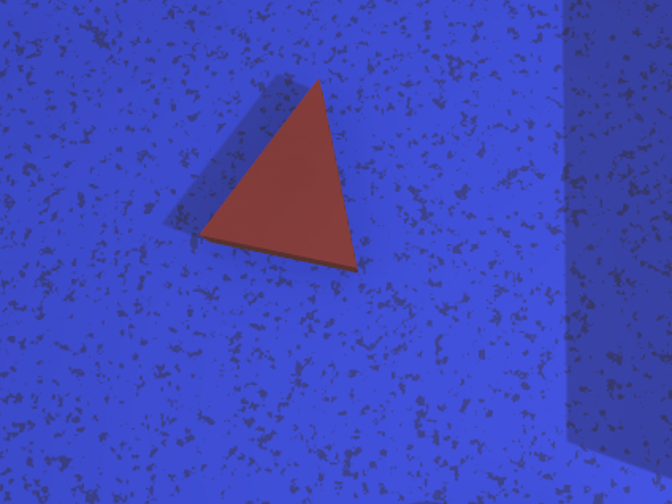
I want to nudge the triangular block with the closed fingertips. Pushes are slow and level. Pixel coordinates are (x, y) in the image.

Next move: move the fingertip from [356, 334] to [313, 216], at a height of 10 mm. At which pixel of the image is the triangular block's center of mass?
[294, 196]

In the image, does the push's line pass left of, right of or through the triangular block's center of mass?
Right of it

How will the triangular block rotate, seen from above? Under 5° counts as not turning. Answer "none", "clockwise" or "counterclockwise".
counterclockwise
